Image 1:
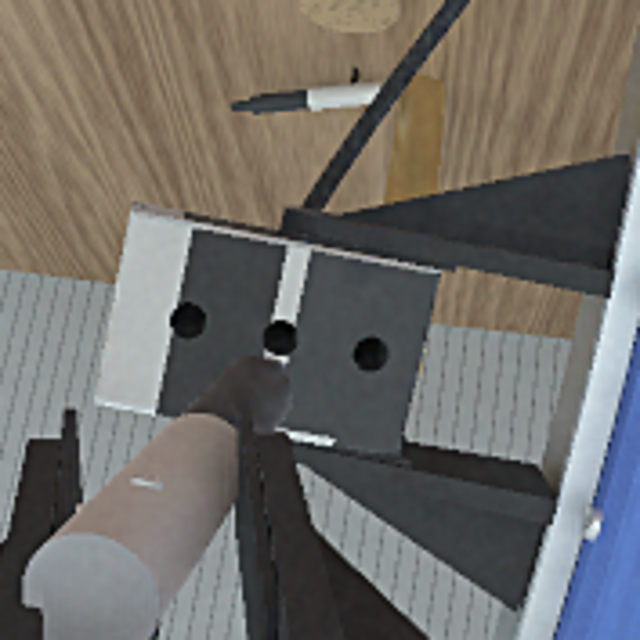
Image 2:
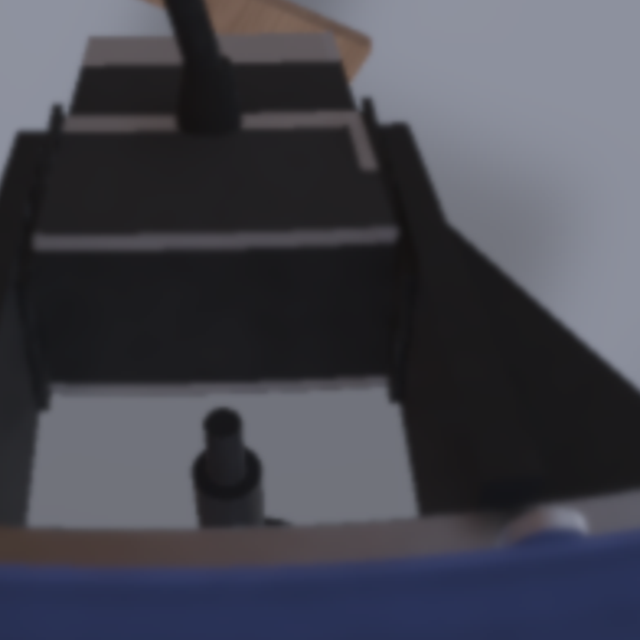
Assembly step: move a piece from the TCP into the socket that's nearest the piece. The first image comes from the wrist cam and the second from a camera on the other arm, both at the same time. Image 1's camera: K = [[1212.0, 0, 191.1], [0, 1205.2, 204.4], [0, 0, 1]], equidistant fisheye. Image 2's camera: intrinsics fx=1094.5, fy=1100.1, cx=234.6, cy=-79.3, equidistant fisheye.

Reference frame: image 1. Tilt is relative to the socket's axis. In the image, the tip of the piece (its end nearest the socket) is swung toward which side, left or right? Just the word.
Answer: right
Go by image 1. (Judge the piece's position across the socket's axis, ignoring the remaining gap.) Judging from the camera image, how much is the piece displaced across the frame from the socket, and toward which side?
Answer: 3.8 mm toward the left
